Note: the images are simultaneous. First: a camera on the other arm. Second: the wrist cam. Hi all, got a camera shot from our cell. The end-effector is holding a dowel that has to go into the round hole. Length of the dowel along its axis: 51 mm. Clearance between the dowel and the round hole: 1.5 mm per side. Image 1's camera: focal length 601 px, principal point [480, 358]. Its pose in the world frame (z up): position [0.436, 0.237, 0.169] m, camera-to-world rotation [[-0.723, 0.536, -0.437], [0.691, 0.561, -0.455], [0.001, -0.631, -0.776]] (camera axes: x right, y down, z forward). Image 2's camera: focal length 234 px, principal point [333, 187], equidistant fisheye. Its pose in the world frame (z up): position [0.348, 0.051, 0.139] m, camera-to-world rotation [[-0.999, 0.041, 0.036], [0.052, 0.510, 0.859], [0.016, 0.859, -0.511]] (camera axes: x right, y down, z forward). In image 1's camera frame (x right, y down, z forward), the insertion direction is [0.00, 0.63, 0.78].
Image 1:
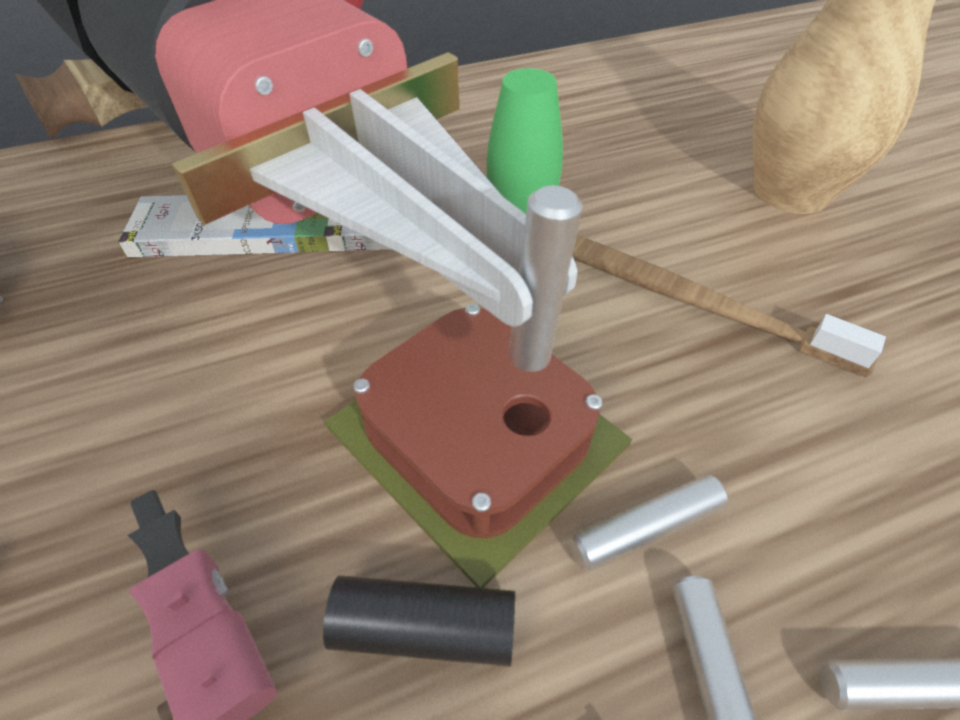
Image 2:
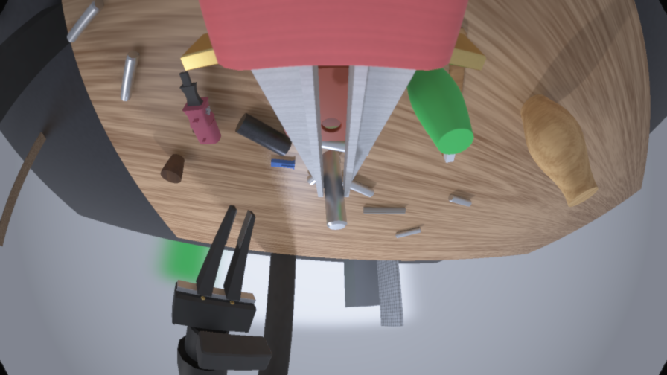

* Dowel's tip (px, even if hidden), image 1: [528, 358]
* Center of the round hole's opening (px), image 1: [526, 414]
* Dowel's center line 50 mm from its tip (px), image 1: [555, 201]
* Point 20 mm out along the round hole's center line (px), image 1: [530, 375]
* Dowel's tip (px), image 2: [330, 154]
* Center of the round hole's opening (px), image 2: [331, 125]
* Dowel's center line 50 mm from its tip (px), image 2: [337, 225]
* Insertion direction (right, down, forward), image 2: [-0.02, -0.86, 0.51]
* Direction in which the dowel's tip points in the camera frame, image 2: [-0.08, -0.86, 0.51]
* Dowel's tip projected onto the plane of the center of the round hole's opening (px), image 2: [330, 125]
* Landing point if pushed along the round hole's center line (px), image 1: [523, 415]

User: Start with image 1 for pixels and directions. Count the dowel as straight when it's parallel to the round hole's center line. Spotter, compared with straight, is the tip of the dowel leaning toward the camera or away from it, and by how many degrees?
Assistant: Toward the camera, 3°

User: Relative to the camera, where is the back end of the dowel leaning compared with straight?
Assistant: Away from the camera

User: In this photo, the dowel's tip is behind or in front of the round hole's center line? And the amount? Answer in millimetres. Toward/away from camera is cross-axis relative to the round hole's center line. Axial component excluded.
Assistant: In front, 0.4 mm

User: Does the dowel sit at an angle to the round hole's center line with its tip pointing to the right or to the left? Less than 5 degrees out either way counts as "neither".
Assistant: neither
